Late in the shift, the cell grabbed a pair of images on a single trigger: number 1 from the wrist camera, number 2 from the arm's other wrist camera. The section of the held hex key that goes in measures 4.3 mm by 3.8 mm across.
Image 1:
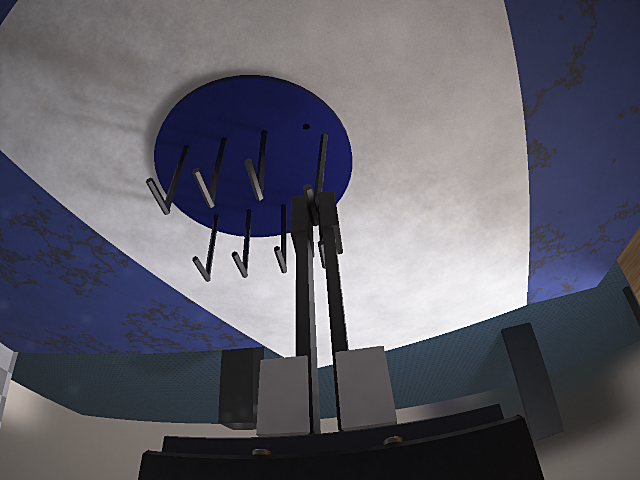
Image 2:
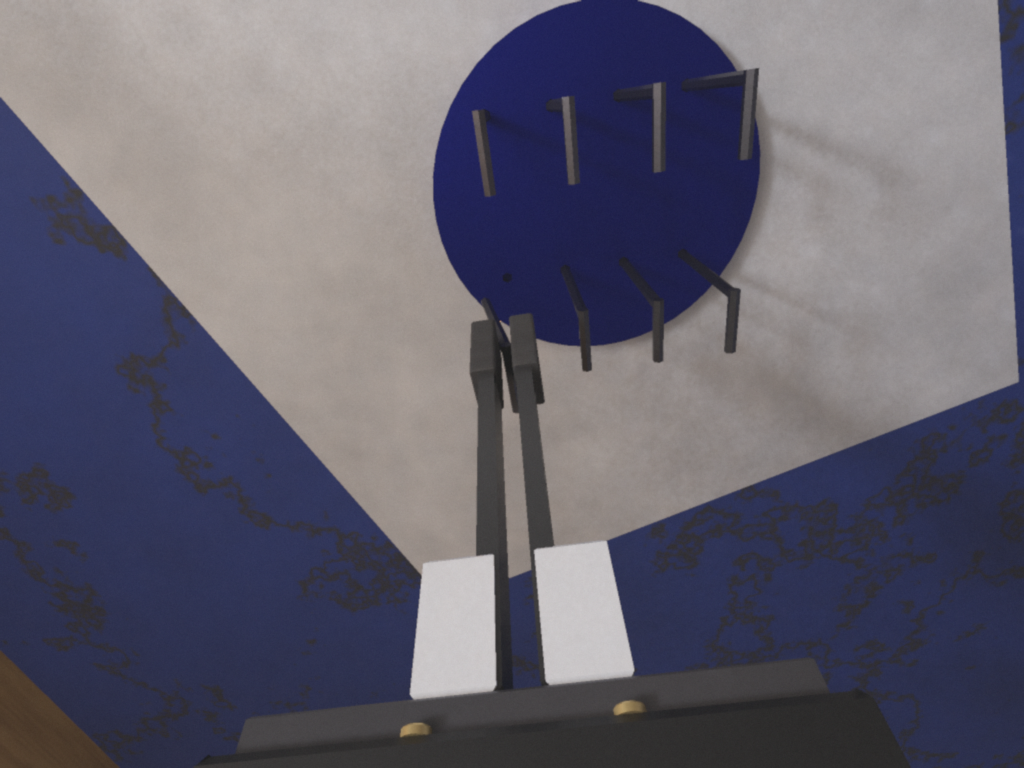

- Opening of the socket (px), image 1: x=306, y=126
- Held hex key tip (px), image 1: x=324, y=135
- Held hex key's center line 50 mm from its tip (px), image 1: x=317, y=195
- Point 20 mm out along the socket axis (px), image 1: x=307, y=143
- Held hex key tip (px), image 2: x=485, y=301
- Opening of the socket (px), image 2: x=507, y=277
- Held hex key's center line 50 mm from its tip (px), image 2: x=500, y=335
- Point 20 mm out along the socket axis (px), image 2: x=507, y=290
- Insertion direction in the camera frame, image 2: [-0.02, -0.47, 0.88]
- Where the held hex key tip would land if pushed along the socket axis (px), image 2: x=486, y=288
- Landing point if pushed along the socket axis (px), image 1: x=322, y=119
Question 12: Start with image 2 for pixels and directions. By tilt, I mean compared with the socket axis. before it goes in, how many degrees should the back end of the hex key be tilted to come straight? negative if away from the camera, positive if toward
-5°
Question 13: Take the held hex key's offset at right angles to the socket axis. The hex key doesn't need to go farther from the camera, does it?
No, it doesn't.
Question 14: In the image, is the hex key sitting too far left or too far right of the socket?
Left
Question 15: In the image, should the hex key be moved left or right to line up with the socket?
Right
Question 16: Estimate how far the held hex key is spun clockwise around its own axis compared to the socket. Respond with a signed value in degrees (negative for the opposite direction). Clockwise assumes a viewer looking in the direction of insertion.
-1
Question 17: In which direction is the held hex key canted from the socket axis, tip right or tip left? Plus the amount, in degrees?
Left, 8 degrees
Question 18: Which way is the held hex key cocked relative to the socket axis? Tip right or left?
Left
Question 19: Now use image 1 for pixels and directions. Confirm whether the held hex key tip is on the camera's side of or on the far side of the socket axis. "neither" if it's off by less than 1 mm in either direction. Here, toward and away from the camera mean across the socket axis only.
Camera's side
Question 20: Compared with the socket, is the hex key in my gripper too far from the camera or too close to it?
It's too close to the camera.
